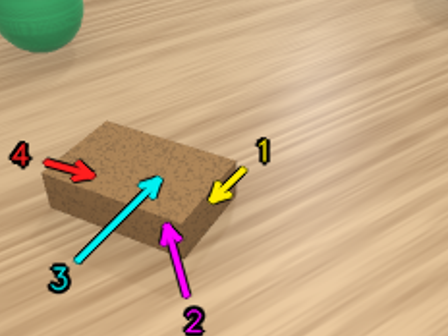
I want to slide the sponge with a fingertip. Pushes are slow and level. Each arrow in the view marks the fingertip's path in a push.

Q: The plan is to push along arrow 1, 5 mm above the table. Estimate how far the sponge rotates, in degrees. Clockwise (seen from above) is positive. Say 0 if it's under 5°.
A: 25
